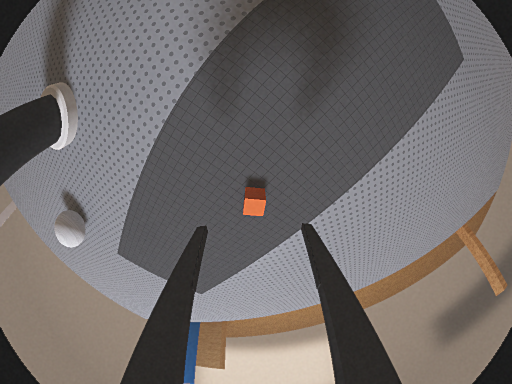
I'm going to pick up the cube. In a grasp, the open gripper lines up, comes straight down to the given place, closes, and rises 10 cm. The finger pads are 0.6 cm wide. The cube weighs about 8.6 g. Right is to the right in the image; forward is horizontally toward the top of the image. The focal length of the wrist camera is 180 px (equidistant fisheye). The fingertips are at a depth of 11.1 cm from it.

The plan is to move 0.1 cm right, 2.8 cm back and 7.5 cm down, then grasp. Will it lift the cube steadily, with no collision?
Yes.

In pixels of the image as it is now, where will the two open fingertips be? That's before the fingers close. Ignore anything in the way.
(226, 196) and (283, 194)

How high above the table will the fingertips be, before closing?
1.0 cm

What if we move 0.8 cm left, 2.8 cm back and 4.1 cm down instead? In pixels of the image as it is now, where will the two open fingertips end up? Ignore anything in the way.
(212, 217) and (278, 216)

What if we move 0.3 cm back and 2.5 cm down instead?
(214, 206) and (293, 205)
